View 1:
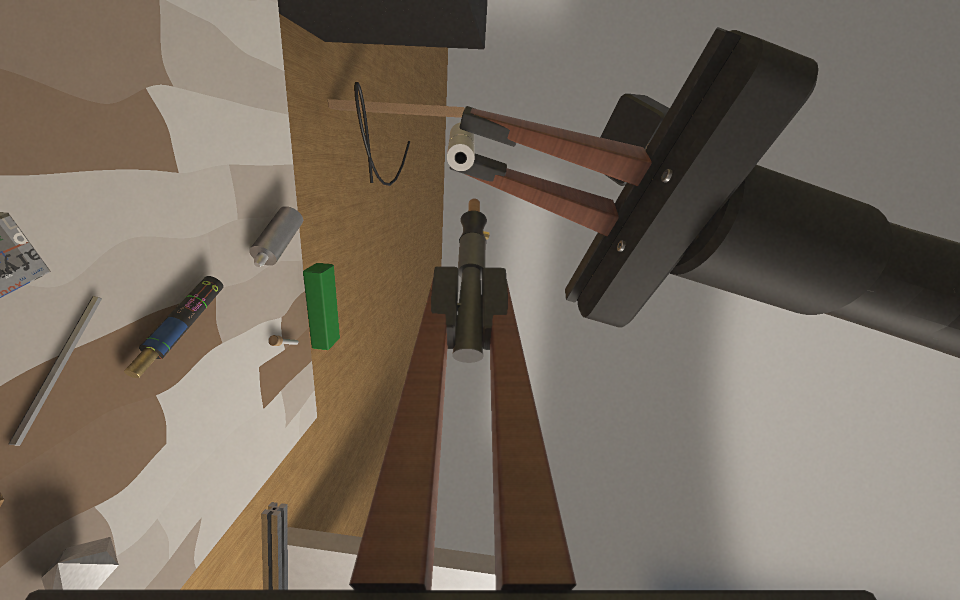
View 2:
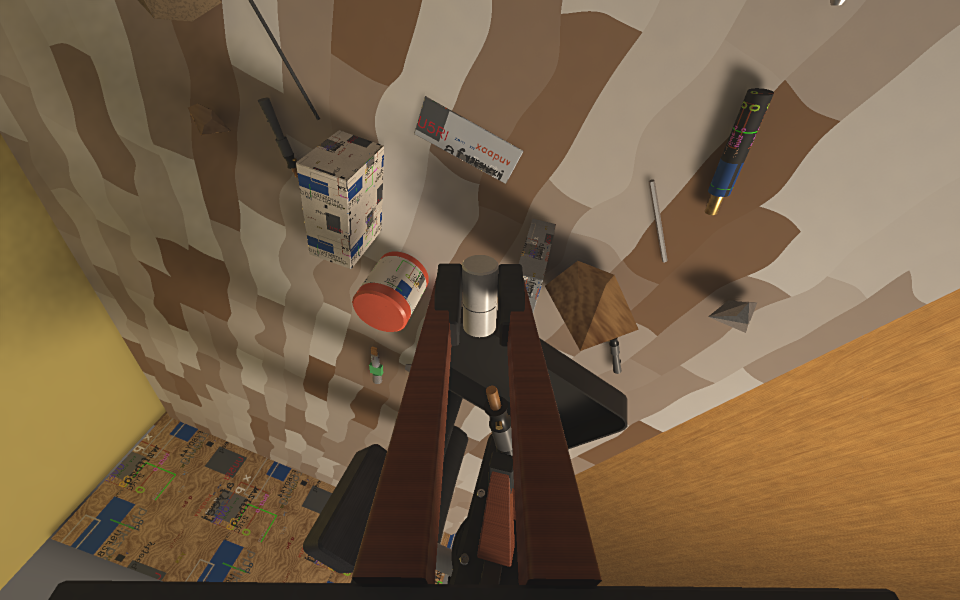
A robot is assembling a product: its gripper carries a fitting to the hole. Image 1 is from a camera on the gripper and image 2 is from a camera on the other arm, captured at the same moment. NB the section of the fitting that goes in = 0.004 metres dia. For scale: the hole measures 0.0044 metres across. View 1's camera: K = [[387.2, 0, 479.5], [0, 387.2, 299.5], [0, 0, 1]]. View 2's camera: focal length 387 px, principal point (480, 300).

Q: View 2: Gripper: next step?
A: Swing the fitting's rear end 12° left, pivoting on its tip. Move the fitting 4.5 mm left and 6.7 mm away from the camera. Then guide it straight in.
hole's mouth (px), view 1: (460, 157)
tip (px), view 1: (474, 202)
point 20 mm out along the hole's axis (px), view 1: (458, 181)
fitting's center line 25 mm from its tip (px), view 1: (472, 256)
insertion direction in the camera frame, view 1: [-0.01, -0.68, 0.73]
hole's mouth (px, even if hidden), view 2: (479, 325)
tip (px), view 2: (491, 389)
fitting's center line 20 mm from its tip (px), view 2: (501, 424)
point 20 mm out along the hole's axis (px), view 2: (479, 367)
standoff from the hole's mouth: 23.6 mm
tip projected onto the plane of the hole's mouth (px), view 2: (493, 340)
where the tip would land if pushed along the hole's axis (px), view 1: (474, 172)
